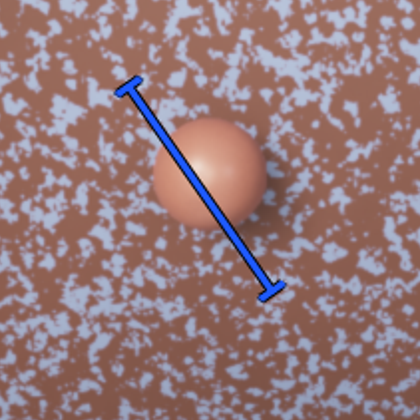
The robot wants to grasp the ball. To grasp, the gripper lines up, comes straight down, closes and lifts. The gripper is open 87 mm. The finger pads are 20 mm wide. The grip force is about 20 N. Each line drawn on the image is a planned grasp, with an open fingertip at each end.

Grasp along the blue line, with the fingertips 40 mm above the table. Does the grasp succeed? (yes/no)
no
